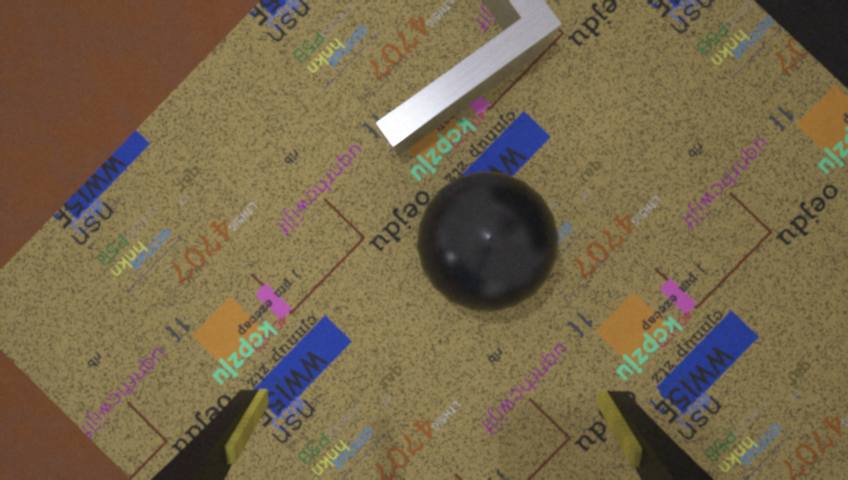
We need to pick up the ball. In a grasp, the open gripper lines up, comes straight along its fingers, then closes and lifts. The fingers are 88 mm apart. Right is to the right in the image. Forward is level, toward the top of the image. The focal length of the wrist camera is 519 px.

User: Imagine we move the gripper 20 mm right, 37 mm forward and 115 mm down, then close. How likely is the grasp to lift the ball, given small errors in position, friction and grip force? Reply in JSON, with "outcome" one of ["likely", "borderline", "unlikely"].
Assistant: {"outcome": "borderline"}

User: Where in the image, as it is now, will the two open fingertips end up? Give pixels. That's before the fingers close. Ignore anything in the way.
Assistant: (383, 251) and (563, 251)

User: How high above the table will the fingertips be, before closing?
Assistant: 48 mm
